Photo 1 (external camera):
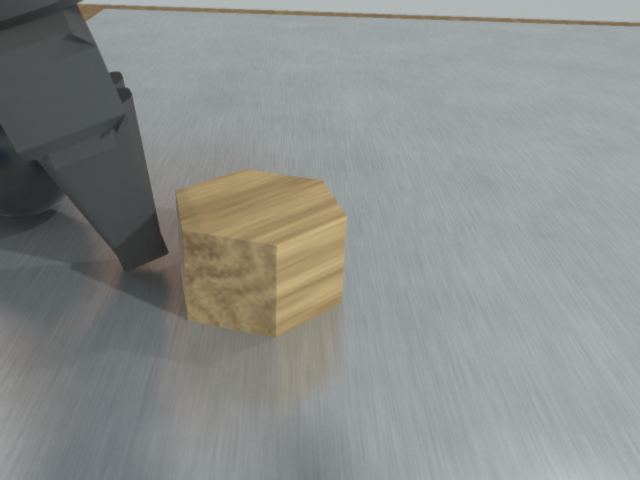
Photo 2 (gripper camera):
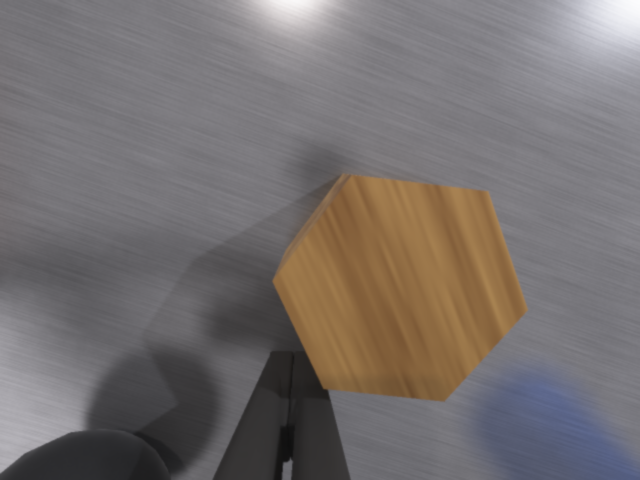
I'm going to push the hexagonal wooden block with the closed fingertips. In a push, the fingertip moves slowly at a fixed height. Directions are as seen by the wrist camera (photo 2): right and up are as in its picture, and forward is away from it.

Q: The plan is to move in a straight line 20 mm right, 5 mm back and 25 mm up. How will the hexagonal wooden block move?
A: It slides along with almost no turn.
